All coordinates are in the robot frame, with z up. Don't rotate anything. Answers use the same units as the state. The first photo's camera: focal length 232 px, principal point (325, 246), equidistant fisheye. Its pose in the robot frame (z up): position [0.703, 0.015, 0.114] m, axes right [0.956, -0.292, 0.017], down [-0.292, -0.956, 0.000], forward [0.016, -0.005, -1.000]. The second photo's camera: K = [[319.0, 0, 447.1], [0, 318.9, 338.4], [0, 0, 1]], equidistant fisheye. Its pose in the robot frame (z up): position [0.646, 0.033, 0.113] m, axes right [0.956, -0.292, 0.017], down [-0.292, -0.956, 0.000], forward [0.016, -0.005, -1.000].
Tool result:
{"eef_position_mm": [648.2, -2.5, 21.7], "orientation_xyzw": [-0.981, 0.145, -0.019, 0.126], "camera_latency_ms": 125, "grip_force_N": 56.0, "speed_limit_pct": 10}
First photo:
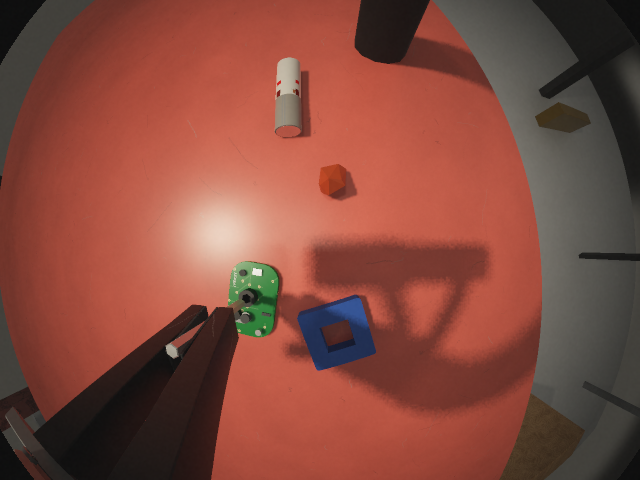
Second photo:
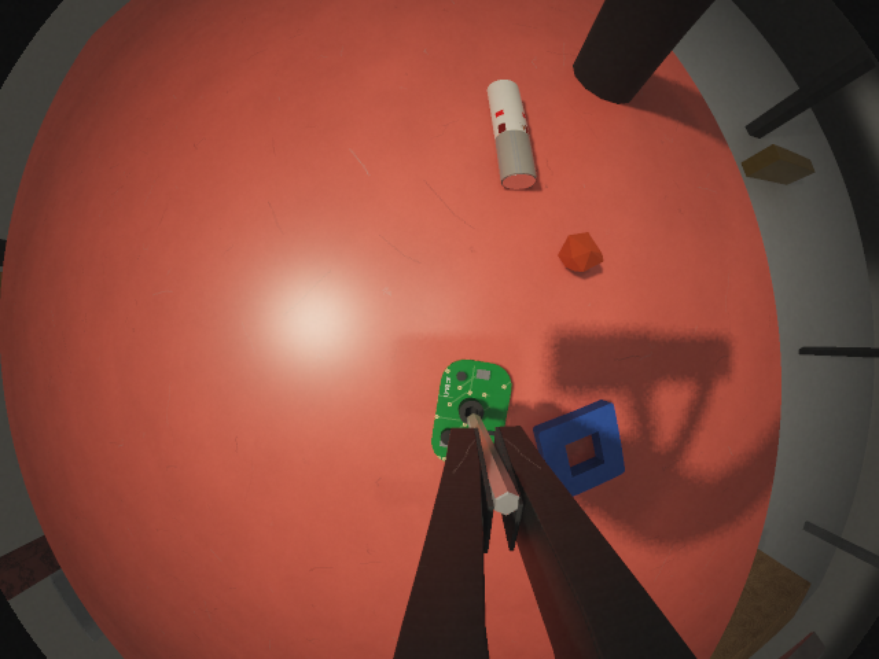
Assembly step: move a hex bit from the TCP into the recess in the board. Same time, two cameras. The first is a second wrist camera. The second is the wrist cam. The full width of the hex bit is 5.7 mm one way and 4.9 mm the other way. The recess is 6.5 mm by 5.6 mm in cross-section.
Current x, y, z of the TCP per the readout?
[648.2, -2.5, 21.7]
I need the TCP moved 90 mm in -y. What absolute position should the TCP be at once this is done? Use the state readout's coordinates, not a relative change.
[648.2, -92.5, 21.7]
